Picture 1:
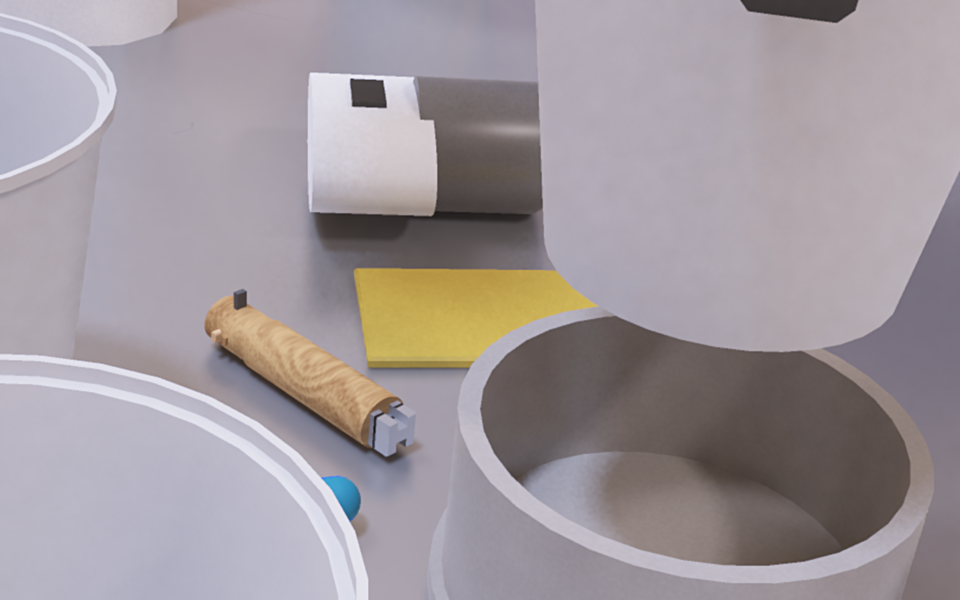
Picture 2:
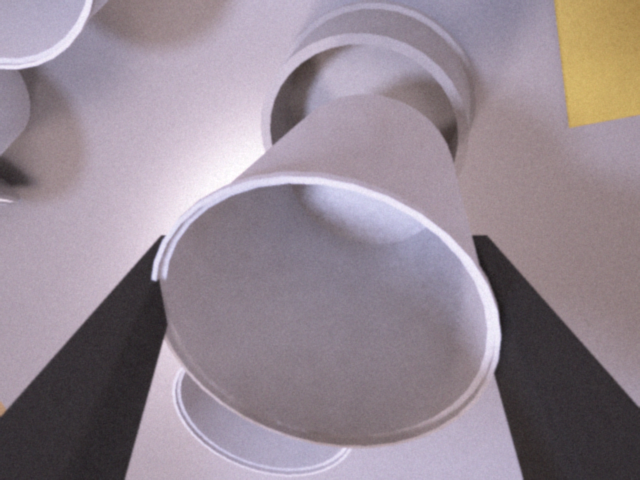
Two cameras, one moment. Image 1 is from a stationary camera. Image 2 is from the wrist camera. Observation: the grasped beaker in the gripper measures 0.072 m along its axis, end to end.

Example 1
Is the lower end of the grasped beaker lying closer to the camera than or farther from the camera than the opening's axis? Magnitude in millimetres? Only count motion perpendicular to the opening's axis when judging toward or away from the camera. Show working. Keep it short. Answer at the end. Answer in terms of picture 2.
Picture 2: leading end at (367,175), opening at (361,138)
Picture 1: leading end at (720,256), opening at (693,425)
Let g be the gap along the axis, d the offset away from picture 2's camera, and s the offset to the right in picture 2
s ≈ 5.7 mm
In picture 2 it looks 9.6 mm out along the axis: 0.45 g + 0.89 d - 0.03 s = 9.6
In picture 1 it looks 25.0 mm out along the axis: 0.84 g - 0.1 d + 0.54 s = 25.0
Solving: g = 25.8 mm, d = -2.1 mm
Final answer: closer, 2.1 mm
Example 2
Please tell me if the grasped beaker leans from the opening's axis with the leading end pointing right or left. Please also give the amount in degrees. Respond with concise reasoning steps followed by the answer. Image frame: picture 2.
Leading end at (367,175)
50 mm back along its center line: (336,271)
If it were straight, that would be at (337,272)
The difference has a component of 0.7 px left
At about 4.11 px/mm, that's 0.7 / 4.11 = 0.2 mm
Its rear end leans asin(0.2 / 50) = 0° that way
Final answer: 0°
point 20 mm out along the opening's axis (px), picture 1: (716,312)
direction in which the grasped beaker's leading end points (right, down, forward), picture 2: [0.21, -0.55, 0.81]
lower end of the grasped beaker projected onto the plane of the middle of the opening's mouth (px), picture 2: (379,139)
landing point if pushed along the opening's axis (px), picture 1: (691,403)
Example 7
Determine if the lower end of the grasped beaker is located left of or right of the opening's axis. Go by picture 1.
left
